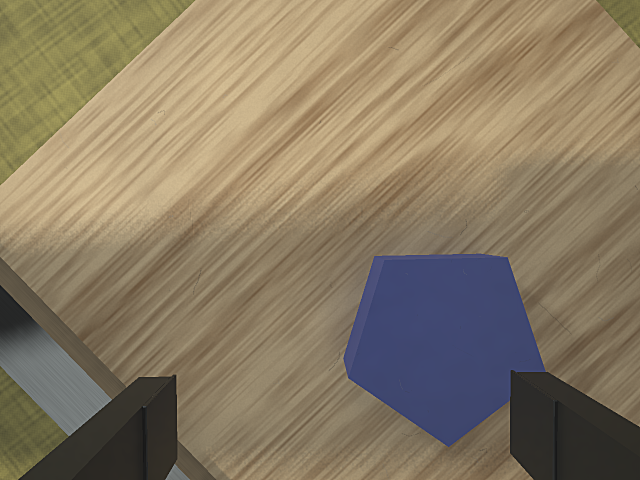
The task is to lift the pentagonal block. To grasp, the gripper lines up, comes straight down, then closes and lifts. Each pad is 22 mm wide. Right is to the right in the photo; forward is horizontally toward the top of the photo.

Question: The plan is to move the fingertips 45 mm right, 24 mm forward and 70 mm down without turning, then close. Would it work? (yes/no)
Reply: yes
